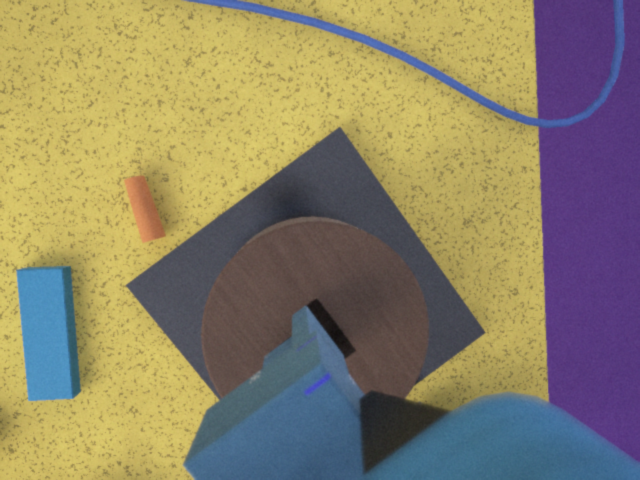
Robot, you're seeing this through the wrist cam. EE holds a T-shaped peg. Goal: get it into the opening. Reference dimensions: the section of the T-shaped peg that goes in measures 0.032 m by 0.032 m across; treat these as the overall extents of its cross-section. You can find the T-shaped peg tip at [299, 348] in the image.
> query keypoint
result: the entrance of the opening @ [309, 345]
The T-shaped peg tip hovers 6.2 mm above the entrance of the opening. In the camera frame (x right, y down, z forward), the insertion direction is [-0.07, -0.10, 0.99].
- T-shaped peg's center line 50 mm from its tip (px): [300, 388]
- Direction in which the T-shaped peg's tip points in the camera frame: [-0.06, -0.08, 1.00]
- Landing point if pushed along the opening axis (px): [298, 344]
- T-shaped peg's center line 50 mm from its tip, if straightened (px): [302, 390]
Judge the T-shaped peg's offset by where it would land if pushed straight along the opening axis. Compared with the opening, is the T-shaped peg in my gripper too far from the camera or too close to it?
It's too close to the camera.
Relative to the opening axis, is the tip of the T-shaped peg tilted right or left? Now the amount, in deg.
Right, 1°
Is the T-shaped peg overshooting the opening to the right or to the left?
left
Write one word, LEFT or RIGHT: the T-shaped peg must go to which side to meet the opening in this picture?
RIGHT
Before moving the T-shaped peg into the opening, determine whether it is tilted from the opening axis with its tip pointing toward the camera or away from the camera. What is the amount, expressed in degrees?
Away, 1°
